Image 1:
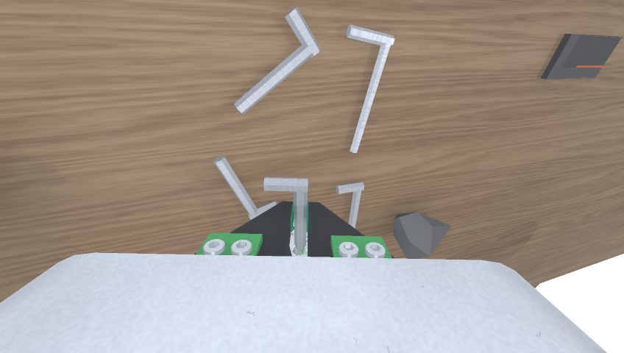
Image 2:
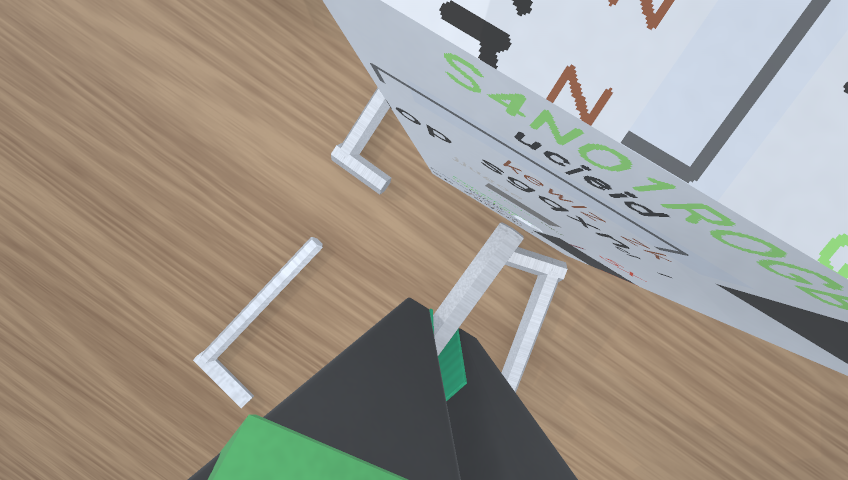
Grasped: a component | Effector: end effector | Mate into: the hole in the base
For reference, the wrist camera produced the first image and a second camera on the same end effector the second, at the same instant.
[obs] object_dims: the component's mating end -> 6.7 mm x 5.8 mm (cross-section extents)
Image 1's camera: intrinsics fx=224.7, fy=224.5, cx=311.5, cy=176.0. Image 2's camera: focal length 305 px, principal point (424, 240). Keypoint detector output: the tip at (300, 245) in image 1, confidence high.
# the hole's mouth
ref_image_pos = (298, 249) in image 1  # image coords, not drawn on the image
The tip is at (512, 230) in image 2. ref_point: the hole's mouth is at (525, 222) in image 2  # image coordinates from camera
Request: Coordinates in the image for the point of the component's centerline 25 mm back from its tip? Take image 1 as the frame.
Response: (300, 216)

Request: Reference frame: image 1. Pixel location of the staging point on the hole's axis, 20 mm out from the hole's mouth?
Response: (295, 225)

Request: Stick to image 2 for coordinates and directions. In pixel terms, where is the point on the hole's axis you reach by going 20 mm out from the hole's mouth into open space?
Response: (474, 299)

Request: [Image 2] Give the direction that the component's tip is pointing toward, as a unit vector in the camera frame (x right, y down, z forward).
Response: [0.58, -0.82, -0.06]

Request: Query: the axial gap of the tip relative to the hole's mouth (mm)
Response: 3

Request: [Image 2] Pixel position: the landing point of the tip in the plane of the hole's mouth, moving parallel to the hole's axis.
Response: (520, 218)

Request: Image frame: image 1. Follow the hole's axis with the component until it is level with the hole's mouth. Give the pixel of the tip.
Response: (300, 248)

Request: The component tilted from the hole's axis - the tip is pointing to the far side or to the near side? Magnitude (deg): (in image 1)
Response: 4 deg to the far side

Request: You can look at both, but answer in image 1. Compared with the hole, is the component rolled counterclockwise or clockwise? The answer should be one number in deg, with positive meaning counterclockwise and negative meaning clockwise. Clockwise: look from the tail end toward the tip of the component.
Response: -16

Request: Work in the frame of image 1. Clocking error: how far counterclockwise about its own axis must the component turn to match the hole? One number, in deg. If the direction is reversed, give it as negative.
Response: 16

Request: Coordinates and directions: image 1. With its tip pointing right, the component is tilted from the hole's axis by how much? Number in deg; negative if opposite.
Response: -4

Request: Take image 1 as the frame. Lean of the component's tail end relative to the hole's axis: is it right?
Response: Yes
